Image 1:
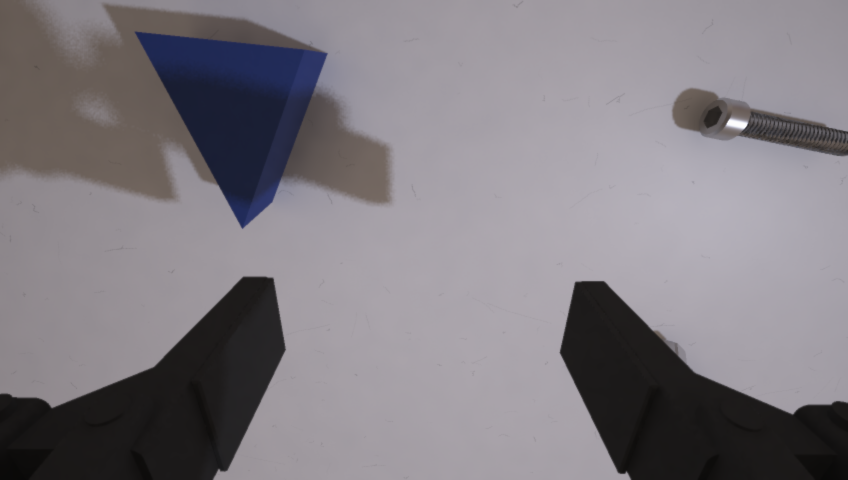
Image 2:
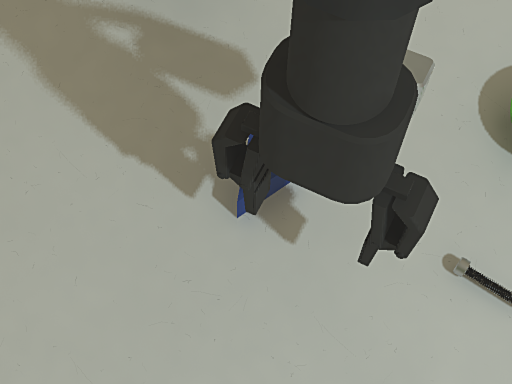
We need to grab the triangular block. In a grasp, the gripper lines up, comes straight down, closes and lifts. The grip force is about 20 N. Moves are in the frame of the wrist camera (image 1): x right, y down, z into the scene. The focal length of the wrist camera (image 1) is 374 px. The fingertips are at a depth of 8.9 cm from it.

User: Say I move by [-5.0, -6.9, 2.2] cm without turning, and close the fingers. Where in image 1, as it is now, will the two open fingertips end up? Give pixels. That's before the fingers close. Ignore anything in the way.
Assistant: [141, 68] and [371, 72]

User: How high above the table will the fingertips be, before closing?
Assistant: 1.0 cm

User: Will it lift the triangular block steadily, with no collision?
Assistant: Yes

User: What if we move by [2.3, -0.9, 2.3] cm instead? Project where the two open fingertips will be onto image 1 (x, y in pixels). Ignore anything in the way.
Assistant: [388, 269] and [614, 272]

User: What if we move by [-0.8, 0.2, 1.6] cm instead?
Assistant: [274, 310] and [518, 313]

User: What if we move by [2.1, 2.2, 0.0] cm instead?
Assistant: [370, 408] and [655, 410]

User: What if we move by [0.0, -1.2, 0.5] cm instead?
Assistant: [287, 263] and [559, 267]

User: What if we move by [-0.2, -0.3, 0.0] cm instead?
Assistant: [270, 301] and [556, 305]

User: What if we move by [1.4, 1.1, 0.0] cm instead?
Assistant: [340, 363] and [625, 366]

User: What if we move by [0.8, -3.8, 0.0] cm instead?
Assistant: [313, 155] and [599, 160]
